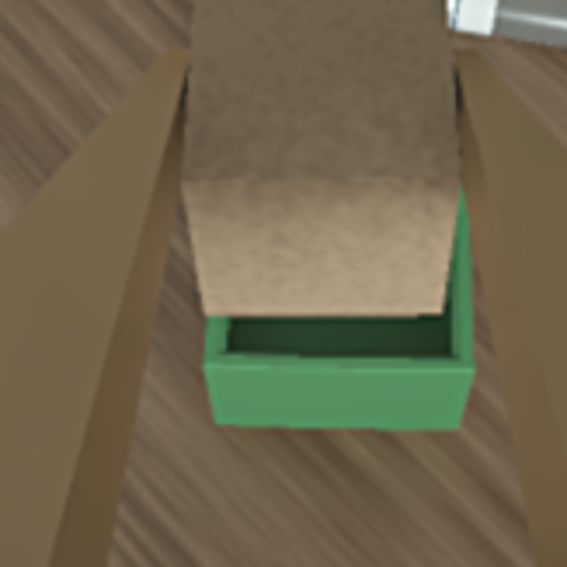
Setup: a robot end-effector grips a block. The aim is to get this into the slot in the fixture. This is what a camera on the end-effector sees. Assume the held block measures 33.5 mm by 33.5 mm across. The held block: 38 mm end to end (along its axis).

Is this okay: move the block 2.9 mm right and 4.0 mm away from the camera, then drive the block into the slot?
Not yet. Swing the block's tail end 3° towards the camera, pivoting on its bottom. Then make that move, and push it straight in.
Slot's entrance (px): (341, 250)
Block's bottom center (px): (322, 214)
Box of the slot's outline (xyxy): [225, 154, 453, 352]
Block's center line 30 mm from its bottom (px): (321, 102)
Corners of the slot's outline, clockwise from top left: (238, 154), (447, 158), (453, 352), (225, 347)
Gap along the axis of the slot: 20.9 mm
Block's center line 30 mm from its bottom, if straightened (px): (323, 110)
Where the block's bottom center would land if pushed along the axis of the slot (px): (322, 272)
